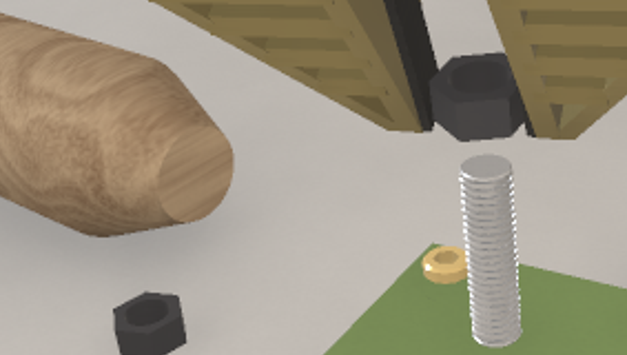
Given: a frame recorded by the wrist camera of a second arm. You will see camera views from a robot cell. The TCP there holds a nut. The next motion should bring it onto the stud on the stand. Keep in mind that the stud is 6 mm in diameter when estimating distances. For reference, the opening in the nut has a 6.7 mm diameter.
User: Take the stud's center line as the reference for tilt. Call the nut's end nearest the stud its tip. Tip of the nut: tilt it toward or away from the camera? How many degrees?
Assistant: Toward, 7°
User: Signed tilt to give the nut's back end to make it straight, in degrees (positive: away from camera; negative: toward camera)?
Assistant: +7°
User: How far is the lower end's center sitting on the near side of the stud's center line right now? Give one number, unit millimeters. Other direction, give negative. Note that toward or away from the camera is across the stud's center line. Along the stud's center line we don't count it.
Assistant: -1.6
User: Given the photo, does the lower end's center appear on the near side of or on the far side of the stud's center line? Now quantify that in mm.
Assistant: 1.6 mm to the far side
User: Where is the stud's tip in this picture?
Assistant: (485, 166)
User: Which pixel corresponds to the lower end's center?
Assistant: (483, 116)
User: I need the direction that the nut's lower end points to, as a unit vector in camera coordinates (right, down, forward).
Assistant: [0.11, 0.82, 0.56]
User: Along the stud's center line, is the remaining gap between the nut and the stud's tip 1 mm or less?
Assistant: No
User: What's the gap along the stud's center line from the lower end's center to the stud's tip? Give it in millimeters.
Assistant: 5.3 mm
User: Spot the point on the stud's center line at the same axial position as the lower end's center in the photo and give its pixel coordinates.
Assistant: (482, 123)
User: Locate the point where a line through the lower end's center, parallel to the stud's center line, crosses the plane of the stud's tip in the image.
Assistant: (486, 159)
